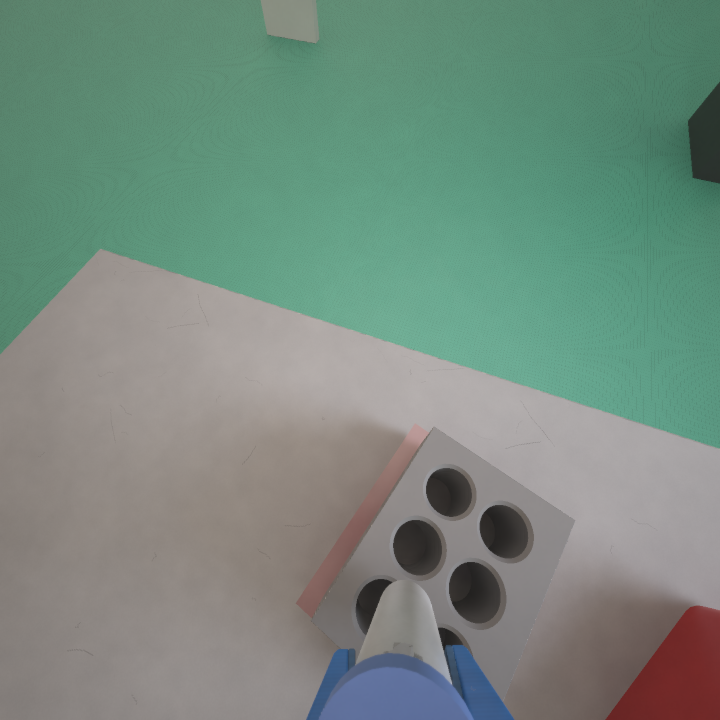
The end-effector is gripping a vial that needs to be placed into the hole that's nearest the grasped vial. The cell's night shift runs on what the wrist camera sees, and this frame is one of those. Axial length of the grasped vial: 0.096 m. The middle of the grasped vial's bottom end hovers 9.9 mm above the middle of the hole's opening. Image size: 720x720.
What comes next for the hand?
Swing the vial's rear end 7° right, pivoting on its tip. Move the vial 8.6 mm left and 1.9 mm toward the bottom of the picture. Then slide it straight in.
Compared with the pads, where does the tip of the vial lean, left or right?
Right
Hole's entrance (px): (381, 610)
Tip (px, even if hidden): (405, 611)
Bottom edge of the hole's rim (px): (382, 644)
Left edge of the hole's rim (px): (355, 610)
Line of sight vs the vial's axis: 11°
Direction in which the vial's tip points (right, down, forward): [0.13, 0.43, 0.89]
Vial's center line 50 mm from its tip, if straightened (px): (429, 659)
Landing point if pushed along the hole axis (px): (402, 605)
